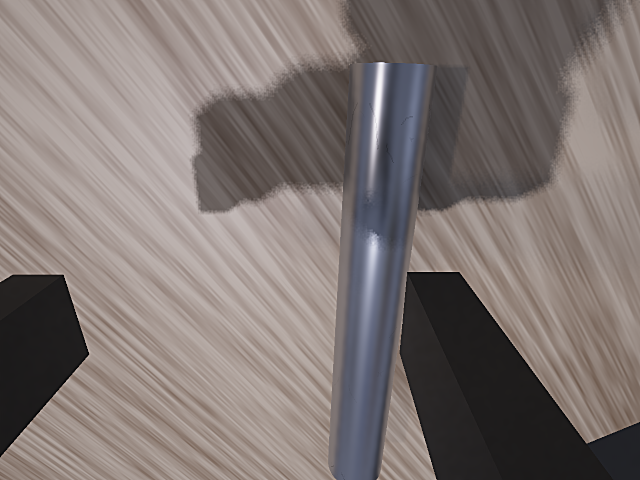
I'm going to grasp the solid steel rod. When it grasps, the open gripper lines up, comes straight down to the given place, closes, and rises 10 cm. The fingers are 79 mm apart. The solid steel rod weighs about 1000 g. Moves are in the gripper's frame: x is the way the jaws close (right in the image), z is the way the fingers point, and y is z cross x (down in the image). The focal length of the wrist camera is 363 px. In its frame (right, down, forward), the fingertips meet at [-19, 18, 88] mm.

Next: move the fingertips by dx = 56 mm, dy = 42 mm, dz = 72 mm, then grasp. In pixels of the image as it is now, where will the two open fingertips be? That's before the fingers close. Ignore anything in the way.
[315, 301] and [484, 300]

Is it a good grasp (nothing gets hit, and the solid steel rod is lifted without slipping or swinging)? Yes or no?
Yes
